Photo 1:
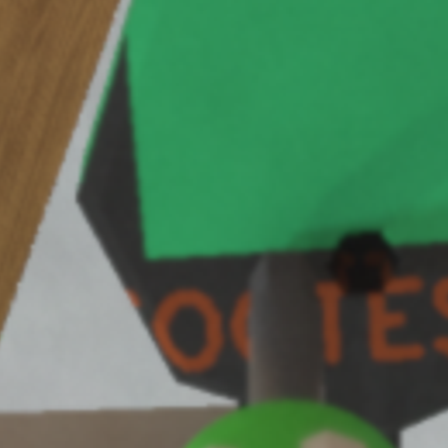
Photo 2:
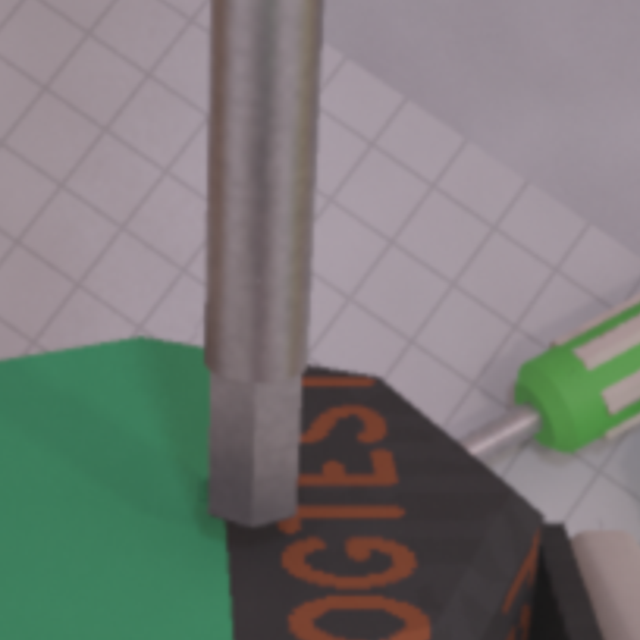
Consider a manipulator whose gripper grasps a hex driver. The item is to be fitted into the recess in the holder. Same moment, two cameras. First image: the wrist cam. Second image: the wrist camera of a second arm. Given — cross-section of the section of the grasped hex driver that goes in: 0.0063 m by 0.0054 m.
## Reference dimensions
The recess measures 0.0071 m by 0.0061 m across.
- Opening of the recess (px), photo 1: (364, 263)
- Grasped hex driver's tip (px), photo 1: (283, 275)
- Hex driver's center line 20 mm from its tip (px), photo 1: (285, 359)
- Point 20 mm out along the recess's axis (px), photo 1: (372, 345)
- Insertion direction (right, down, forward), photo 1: [-0.02, -0.55, 0.83]
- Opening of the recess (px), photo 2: (248, 487)
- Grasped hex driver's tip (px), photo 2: (251, 507)
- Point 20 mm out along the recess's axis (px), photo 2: (257, 198)
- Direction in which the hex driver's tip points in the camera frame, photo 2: [0.00, 0.85, 0.53]
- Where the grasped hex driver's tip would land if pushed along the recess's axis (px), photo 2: (250, 544)
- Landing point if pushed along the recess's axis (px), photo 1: (283, 265)

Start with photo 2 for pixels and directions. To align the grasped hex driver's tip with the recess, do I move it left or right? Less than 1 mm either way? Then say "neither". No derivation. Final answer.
neither

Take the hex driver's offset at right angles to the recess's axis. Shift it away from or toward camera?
Away

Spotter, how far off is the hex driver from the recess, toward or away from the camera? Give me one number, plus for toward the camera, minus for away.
+8 mm

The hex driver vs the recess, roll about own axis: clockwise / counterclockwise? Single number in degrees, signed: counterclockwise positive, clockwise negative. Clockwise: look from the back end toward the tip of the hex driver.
-2

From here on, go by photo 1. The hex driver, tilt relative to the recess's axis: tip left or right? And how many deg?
0°
